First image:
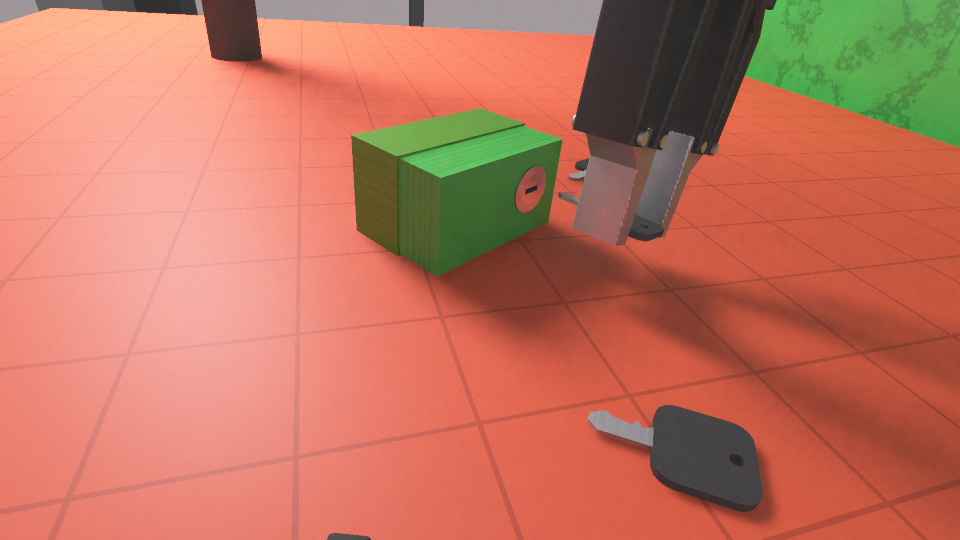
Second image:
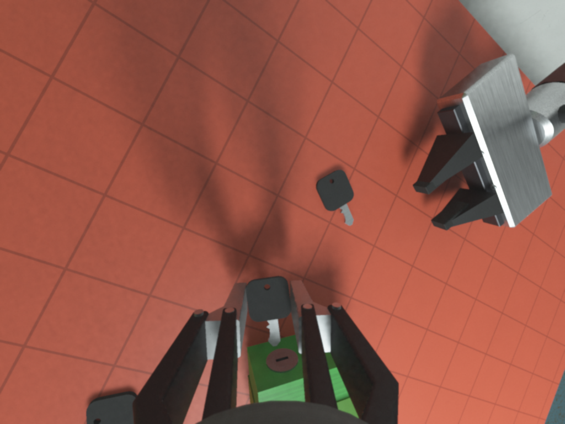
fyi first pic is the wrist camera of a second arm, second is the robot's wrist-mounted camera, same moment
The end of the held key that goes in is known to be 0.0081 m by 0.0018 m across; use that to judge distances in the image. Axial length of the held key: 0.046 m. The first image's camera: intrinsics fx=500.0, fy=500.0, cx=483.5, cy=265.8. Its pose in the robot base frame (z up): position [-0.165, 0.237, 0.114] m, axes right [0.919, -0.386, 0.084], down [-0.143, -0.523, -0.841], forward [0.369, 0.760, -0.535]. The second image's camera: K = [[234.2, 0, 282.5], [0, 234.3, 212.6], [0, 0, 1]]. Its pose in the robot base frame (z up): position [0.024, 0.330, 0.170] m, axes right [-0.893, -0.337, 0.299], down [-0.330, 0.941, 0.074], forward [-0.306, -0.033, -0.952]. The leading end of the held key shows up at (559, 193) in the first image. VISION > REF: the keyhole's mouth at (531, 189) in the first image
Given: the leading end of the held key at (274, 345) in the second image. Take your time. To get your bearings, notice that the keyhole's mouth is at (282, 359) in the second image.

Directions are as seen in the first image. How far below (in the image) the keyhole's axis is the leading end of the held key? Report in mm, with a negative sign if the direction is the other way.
-3

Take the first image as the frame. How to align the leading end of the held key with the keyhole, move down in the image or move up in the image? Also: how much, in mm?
3 mm down

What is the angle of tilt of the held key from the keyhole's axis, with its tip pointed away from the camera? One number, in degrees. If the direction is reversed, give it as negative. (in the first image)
-3

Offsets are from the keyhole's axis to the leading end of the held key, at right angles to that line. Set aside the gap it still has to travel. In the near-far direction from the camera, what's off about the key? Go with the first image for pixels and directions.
It's too far from the camera.

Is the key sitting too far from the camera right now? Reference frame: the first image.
Yes

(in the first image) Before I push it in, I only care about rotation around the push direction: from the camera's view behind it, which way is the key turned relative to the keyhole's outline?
Clockwise

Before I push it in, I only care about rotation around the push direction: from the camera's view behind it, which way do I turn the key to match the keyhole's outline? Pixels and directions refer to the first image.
Counterclockwise
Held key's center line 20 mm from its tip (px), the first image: (599, 210)
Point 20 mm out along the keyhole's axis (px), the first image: (567, 205)
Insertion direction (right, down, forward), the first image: [-0.73, -0.42, 0.54]
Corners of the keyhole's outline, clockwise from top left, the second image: (275, 359), (287, 356), (288, 358), (276, 362)
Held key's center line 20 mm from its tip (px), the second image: (271, 316)
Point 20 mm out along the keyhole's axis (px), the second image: (280, 331)
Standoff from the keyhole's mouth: 12 mm
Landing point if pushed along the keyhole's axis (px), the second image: (276, 362)
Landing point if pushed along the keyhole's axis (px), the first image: (537, 184)

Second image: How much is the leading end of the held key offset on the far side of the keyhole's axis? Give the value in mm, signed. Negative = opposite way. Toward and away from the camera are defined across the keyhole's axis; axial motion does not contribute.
-2

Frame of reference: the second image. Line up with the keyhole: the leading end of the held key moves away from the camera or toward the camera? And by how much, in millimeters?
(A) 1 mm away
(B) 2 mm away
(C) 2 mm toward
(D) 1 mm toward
B
